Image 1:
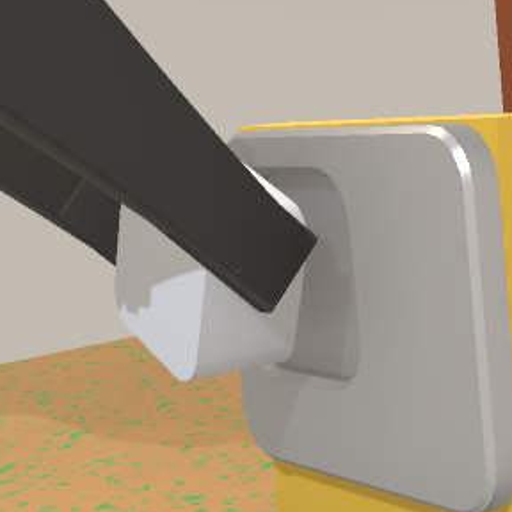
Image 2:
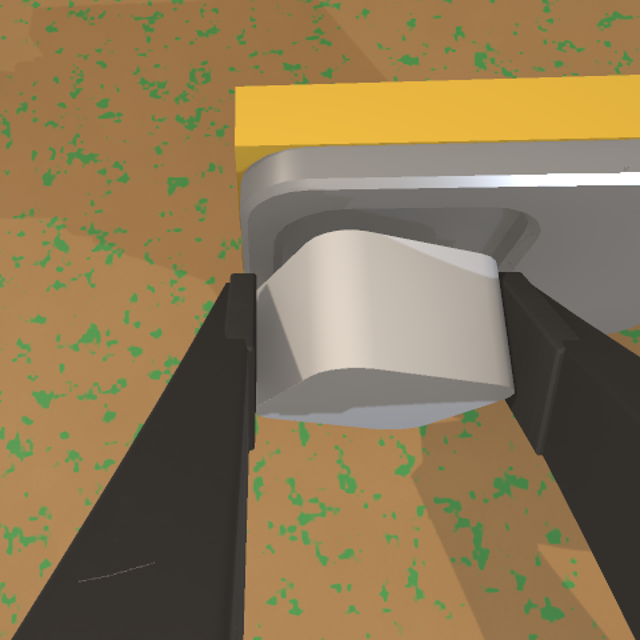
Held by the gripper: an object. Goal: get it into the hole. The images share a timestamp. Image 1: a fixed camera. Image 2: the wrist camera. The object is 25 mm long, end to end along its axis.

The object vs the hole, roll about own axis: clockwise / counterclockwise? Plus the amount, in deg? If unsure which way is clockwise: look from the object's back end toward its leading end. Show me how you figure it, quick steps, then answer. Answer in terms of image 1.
Across its leading end, its midline runs from (246, 333) to (265, 179)
Matched to the hole, that would run from (264, 343) to (247, 172)
So it's rolled about 23° clockwise
=> Clockwise, 23°
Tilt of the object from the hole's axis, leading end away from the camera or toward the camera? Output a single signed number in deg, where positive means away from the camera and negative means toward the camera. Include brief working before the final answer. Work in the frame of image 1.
Leading end at (256, 258)
20 mm back along its center line: (179, 270)
If it were straight, that would be at (178, 271)
The difference has a component of 0.3 px toward the camera
At about 2.0 px/mm, that's 0.3 / 2.0 = 0.2 mm
Its back end leans asin(0.2 / 20) = 1° that way, so its leading end points away from the camera
=> 1
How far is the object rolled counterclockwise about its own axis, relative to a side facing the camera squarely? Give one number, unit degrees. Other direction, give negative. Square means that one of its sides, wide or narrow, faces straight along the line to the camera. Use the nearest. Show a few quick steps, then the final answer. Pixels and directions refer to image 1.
Across its leading end, its midline runs from (246, 333) to (265, 179)
Square to the camera, that would run from (269, 343) to (242, 173)
So it's rolled about 30° clockwise
=> -30
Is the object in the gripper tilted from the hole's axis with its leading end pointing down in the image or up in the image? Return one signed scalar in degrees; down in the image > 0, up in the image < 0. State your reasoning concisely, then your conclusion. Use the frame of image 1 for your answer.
Leading end at (256, 258)
20 mm back along its center line: (179, 270)
If it were straight, that would be at (178, 271)
The difference has a component of 0.4 px up in the image
At about 4.47 px/mm, that's 0.4 / 4.47 = 0.1 mm
Its back end leans asin(0.1 / 20) = 0° that way
=> 0
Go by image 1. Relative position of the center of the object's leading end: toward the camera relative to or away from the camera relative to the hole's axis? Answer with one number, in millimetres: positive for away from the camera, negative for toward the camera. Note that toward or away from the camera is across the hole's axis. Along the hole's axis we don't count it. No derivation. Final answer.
5.6
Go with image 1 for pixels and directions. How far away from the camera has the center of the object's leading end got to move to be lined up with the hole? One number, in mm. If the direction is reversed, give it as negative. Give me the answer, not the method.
-5.6
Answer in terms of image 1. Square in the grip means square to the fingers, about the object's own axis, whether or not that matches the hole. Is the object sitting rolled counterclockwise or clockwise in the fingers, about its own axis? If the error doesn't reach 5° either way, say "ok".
Clockwise
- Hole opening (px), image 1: (293, 277)
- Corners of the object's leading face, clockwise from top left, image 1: (222, 145), (312, 216), (290, 374), (206, 295)
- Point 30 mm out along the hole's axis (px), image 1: (177, 297)
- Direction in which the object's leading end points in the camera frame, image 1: [0.80, -0.15, 0.58]
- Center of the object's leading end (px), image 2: (367, 283)
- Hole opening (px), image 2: (392, 267)
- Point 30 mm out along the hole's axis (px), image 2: (402, 404)
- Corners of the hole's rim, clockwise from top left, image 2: (285, 215), (548, 211), (474, 307), (280, 308)
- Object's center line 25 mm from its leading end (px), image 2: (375, 402)
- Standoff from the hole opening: 5.9 mm
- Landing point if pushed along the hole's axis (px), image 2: (365, 258)
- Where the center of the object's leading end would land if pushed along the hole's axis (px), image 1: (277, 255)
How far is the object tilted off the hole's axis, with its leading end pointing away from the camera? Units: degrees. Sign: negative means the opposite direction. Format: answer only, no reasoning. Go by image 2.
0
